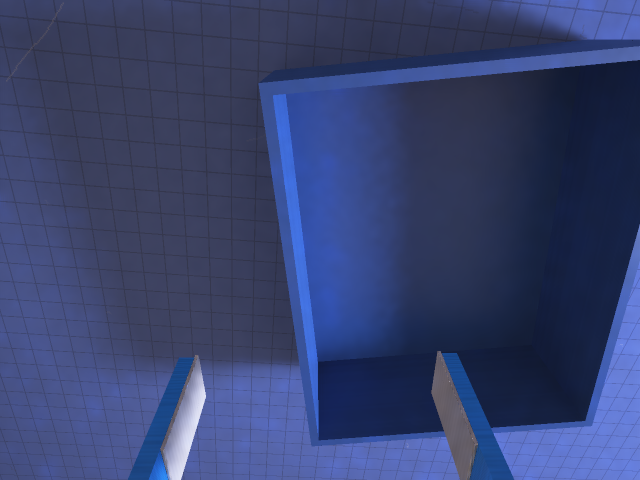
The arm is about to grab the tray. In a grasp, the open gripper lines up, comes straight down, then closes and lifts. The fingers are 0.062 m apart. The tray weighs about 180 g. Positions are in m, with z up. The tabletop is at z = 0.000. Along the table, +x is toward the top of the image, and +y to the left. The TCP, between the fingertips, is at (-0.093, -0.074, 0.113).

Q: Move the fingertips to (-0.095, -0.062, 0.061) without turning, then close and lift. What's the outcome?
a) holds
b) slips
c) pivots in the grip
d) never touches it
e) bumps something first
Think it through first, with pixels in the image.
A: Open fingertips: (204, 279) and (367, 277)
Their height above the table: 0.061 m
Way in: clear.
Between the pads: nothing. They close 0.003 m short of it.
Answer: d

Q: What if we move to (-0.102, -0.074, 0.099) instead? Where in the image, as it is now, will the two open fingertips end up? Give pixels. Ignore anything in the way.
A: (217, 365) and (418, 361)

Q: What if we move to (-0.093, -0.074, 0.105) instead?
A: (209, 355) and (426, 351)

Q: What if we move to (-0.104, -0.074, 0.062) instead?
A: (237, 300) and (396, 298)
